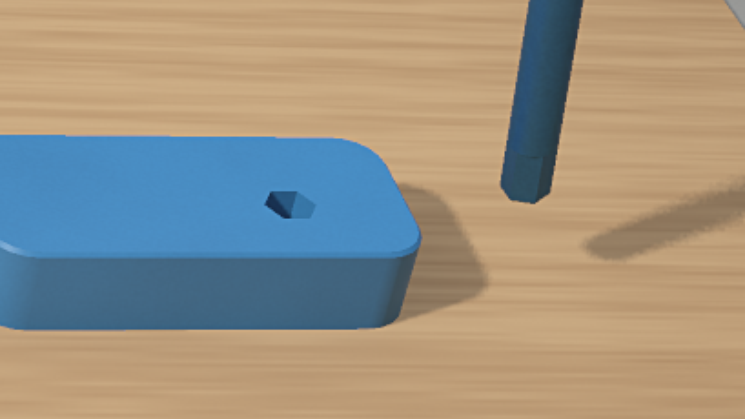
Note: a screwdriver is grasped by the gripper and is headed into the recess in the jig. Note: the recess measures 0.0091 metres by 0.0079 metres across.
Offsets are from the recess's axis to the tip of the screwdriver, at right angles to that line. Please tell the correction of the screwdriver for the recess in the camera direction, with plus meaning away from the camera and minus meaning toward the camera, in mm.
-16.4 mm
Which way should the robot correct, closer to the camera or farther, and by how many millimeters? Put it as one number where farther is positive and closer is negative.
-16.4 mm
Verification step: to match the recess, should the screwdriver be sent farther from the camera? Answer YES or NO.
NO
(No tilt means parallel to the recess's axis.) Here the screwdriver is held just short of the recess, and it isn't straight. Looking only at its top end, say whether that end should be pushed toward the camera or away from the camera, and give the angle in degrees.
Away from the camera, 3°
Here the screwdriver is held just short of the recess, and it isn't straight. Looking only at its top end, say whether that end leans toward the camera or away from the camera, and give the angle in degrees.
Toward the camera, 3°
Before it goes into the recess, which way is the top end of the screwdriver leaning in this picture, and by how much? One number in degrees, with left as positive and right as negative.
7°
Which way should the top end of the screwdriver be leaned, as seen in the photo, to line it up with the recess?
Right
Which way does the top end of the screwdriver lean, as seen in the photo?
Left
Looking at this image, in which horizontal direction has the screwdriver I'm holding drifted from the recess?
To the right.
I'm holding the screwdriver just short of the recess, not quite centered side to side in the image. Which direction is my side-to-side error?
Rightward.
